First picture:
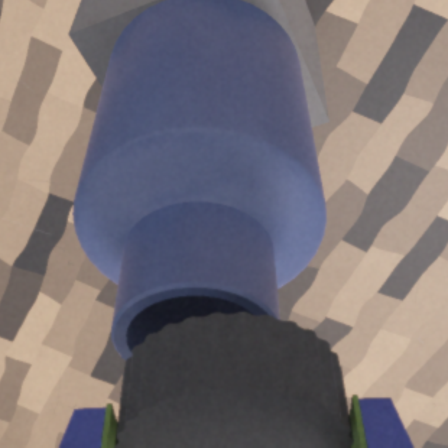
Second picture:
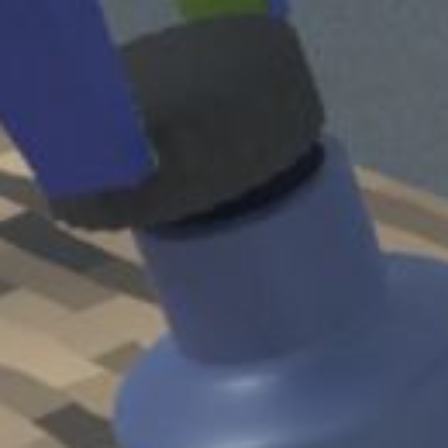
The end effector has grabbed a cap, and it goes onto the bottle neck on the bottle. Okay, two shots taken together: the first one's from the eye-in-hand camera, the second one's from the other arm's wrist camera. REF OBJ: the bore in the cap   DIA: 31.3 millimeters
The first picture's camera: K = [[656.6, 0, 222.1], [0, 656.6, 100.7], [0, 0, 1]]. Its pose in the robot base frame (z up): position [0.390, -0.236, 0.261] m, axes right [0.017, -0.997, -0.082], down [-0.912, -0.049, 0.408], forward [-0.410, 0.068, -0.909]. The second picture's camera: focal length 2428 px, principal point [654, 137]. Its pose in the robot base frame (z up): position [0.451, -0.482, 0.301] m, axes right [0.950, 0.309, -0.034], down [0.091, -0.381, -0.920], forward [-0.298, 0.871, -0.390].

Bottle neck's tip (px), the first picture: [196, 340]
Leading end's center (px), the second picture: [189, 160]

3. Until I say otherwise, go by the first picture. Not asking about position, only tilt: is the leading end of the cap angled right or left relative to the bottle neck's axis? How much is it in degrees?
0 degrees

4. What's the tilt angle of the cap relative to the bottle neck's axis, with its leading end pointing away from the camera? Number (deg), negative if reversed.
-1

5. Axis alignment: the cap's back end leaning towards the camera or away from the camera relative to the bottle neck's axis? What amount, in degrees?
Away, 1 degree
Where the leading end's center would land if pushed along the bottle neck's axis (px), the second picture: [205, 204]
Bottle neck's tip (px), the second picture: [236, 180]
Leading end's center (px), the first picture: [232, 378]
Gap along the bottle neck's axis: 6 mm
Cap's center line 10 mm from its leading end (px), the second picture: [162, 90]
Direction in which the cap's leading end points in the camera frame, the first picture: [-0.01, -0.60, 0.80]
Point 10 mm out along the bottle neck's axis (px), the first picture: [194, 394]
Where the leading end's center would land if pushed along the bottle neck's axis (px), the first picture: [231, 344]

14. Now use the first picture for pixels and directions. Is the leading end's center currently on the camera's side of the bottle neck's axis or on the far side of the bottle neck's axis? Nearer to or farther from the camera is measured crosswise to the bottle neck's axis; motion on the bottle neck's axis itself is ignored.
Far side

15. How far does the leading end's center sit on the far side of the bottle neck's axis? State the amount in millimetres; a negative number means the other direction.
+1
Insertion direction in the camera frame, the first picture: [0.00, -0.58, 0.81]
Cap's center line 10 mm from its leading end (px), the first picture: [233, 438]
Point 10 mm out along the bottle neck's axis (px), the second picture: [211, 111]

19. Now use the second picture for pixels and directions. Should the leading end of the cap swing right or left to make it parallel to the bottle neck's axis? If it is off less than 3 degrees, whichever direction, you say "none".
none

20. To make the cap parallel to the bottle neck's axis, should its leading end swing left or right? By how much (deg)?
Left, 1 degree
